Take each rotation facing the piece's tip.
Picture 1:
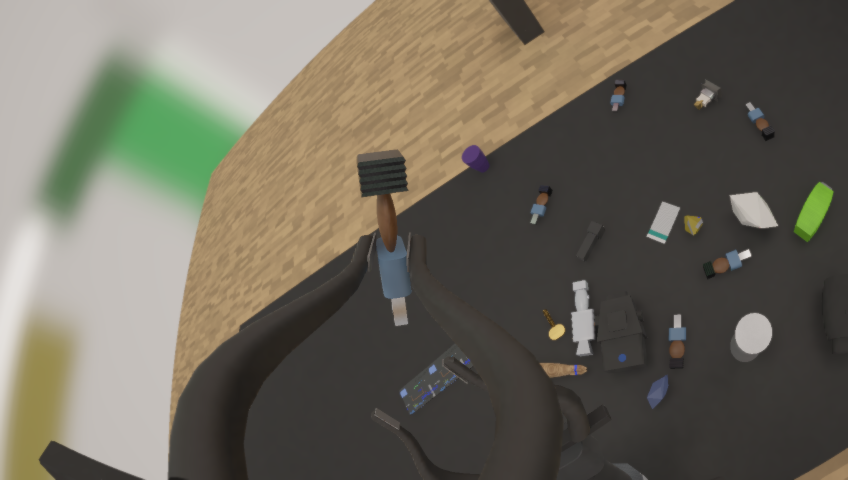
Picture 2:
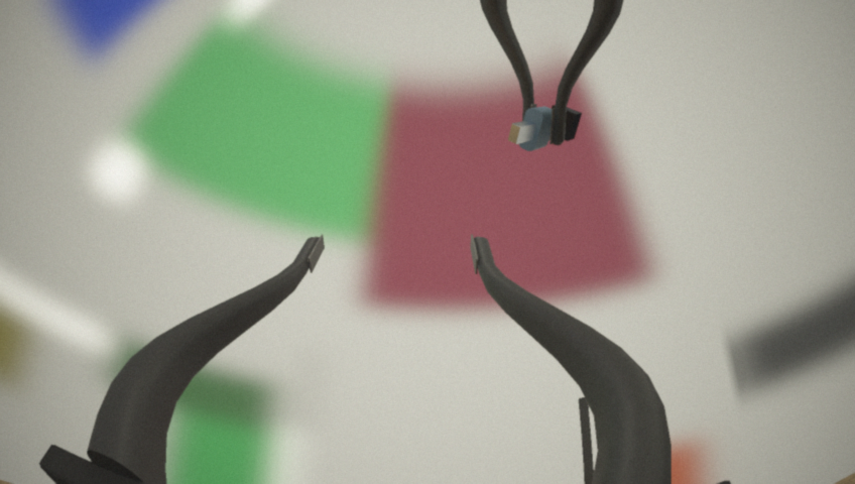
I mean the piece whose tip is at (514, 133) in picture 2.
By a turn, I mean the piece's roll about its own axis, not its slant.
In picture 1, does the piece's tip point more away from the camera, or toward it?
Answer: away
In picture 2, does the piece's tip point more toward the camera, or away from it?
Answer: toward
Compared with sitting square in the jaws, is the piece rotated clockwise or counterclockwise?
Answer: clockwise
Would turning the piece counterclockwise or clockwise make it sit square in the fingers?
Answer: counterclockwise
